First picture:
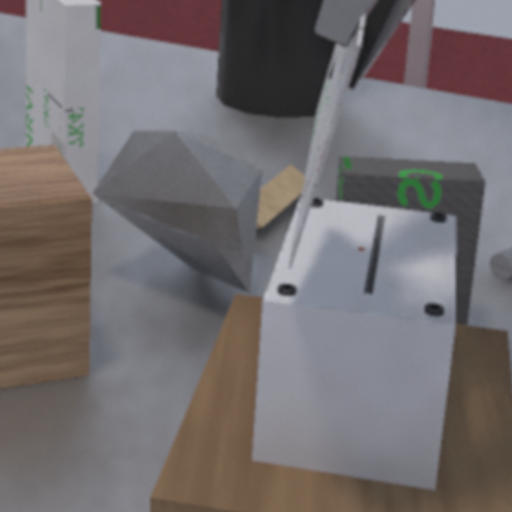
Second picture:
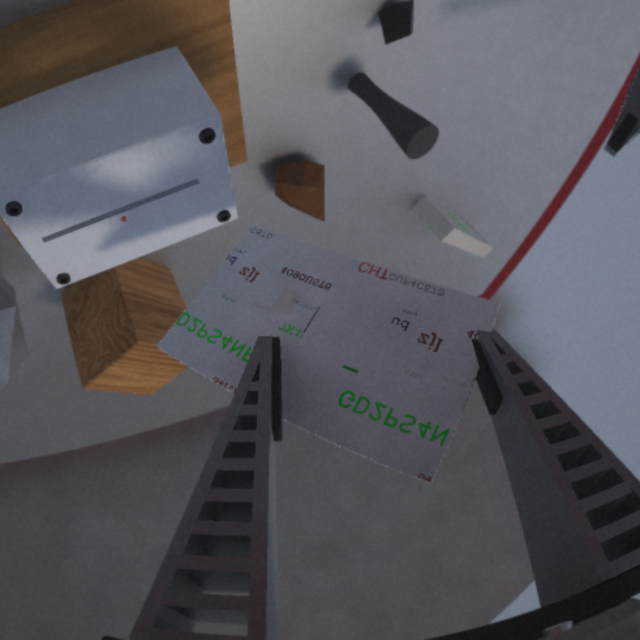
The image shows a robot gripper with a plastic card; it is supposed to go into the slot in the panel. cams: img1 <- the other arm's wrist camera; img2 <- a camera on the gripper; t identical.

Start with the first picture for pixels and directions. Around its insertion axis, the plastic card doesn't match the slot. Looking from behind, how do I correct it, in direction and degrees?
Clockwise by 3°
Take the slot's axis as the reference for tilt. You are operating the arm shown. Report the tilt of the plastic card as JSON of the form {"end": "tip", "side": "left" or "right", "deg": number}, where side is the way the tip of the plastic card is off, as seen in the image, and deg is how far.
{"end": "tip", "side": "left", "deg": 8}
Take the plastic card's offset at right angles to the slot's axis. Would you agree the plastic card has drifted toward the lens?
Yes
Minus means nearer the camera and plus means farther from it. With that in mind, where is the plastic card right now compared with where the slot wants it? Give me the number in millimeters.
-17 mm
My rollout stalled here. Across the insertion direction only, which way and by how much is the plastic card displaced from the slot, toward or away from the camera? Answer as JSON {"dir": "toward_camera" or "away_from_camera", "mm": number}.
{"dir": "toward_camera", "mm": 17}
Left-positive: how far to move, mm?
-21 mm
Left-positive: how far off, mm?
21 mm
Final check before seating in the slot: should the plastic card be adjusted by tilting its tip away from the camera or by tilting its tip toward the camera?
It should be adjusted by tilting its tip 33° toward the camera.
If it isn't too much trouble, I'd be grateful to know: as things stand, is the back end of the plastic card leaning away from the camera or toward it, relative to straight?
Toward
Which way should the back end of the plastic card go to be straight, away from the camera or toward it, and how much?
Away from the camera, 33 degrees.
